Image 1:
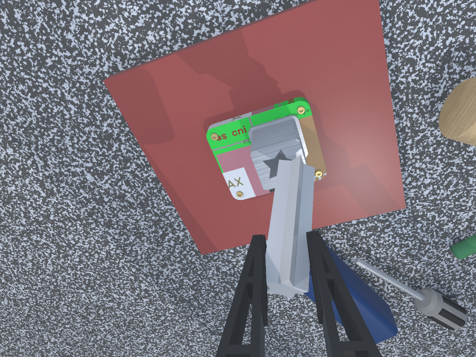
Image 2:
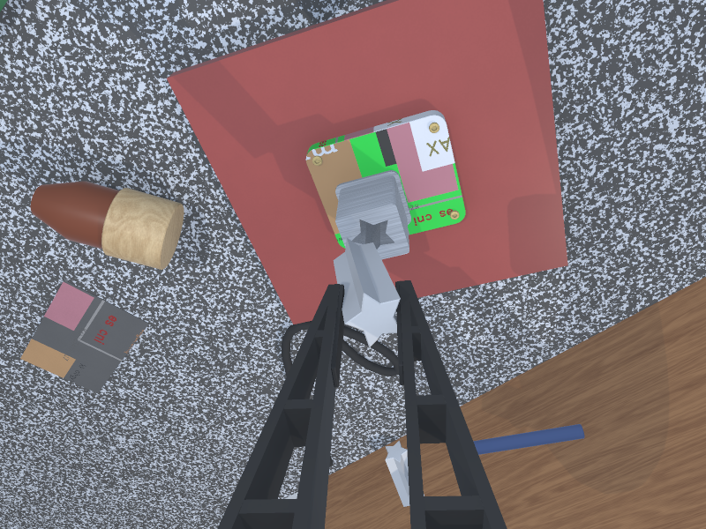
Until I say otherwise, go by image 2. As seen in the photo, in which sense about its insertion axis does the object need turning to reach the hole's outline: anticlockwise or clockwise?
anticlockwise
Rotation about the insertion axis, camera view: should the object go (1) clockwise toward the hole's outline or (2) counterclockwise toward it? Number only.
2
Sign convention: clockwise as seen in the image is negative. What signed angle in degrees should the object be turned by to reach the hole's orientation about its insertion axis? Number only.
12
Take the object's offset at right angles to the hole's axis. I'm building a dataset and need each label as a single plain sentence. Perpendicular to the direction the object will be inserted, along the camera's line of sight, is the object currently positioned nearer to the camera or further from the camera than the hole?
It is positioned further from the camera.
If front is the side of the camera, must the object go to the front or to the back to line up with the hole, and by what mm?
To the front, 5.1 mm.
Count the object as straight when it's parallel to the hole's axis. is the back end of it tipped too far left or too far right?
right
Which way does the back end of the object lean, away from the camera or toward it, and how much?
Toward the camera, 18 degrees.
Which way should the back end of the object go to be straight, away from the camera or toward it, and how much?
Away from the camera, 18 degrees.
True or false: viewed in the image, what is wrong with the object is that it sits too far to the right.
False
